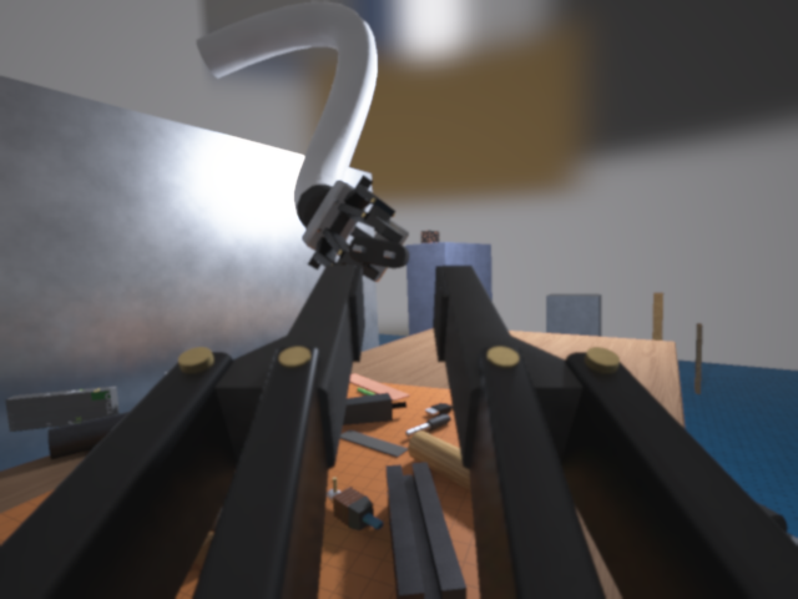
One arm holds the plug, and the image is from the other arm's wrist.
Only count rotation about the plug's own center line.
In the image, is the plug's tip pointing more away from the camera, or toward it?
Toward

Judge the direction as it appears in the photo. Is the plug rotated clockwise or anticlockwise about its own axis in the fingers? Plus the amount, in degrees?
22.3° anticlockwise
